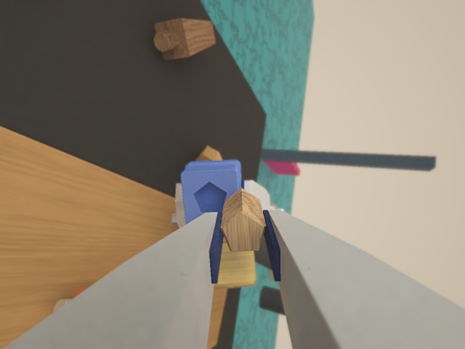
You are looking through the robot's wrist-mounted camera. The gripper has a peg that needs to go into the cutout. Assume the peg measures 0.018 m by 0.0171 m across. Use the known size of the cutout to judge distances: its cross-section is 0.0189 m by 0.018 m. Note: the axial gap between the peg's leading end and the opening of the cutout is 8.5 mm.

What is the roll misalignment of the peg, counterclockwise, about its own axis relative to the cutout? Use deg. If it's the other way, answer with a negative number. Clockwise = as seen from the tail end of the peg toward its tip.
0
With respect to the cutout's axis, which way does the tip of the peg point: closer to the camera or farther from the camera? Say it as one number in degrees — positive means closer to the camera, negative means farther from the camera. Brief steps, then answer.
Tip at (242, 204)
30 mm back along its center line: (243, 230)
If it were straight, that would be at (241, 231)
The difference has a component of 1.9 px closer to the camera
At about 2.31 px/mm, that's 1.9 / 2.31 = 0.8 mm
Its tail end leans asin(0.8 / 30) = 2° that way, so its tip points farther from the camera
So: -2
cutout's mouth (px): (210, 198)
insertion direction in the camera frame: [0.03, -0.22, 0.98]
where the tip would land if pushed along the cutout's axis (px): (242, 199)
